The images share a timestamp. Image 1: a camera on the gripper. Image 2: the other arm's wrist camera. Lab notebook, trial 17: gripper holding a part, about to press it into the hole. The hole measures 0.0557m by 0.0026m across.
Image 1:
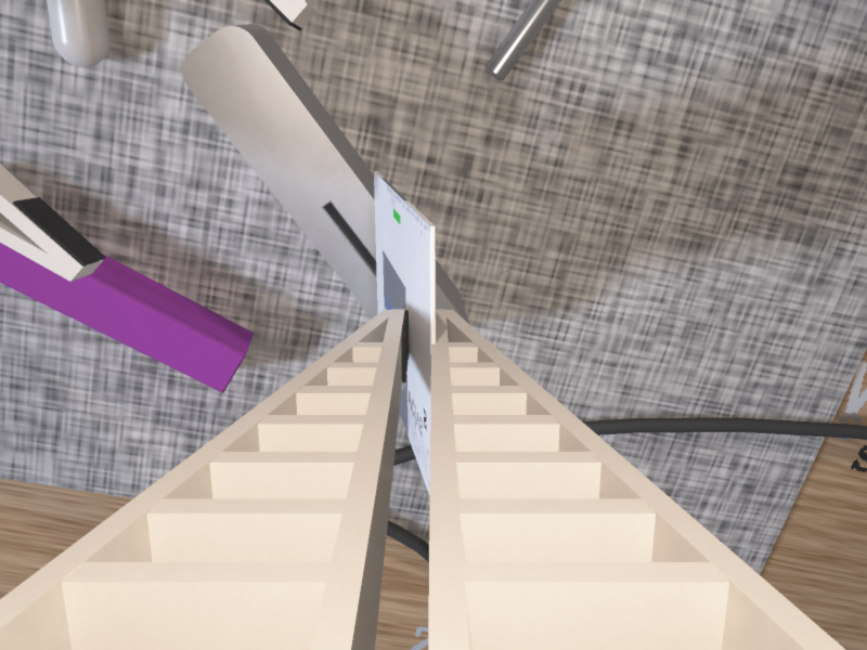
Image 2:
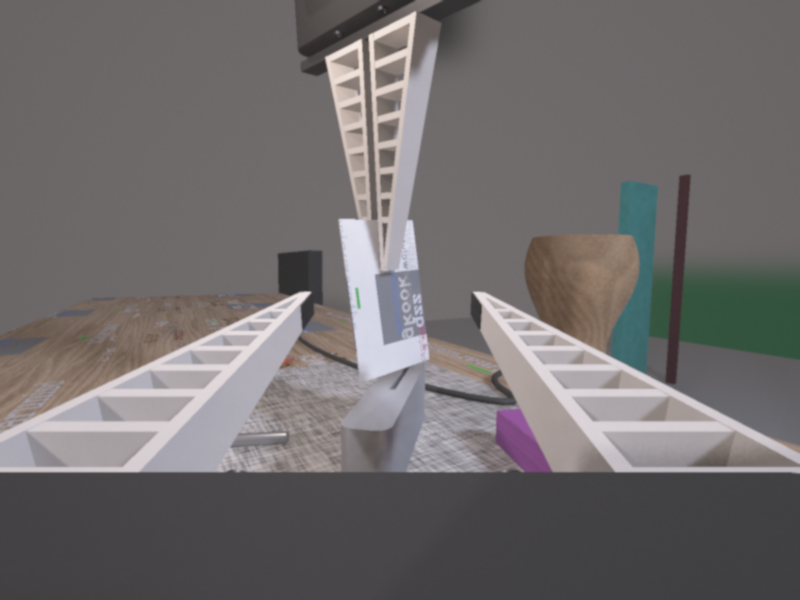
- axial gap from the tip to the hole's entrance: 4.2 mm
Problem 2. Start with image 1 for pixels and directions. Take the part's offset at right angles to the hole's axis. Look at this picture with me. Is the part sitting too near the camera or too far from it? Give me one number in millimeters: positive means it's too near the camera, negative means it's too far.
+5.7 mm
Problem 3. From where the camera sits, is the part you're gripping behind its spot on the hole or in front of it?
In front
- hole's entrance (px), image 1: (385, 280)
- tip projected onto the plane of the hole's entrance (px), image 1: (377, 262)
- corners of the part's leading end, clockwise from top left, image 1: (373, 176), (377, 176), (381, 350), (378, 351)
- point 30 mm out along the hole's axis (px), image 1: (387, 317)
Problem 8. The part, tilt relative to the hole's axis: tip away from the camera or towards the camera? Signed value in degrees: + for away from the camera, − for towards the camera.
+4.2
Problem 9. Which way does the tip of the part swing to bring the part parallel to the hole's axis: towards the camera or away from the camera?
towards
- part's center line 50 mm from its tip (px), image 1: (404, 316)
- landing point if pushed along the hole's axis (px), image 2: (397, 377)
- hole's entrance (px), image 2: (402, 374)
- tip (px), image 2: (397, 370)
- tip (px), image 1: (377, 266)
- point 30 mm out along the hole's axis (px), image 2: (402, 324)
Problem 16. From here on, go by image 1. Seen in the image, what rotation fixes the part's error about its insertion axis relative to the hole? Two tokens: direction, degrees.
anticlockwise 35.1
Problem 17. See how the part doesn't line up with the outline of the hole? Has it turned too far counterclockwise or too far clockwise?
clockwise
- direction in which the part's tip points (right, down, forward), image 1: [-0.19, -0.30, 0.94]
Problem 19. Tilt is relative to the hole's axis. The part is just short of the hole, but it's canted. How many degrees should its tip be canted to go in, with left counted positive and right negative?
-6.5°
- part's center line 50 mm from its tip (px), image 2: (386, 283)
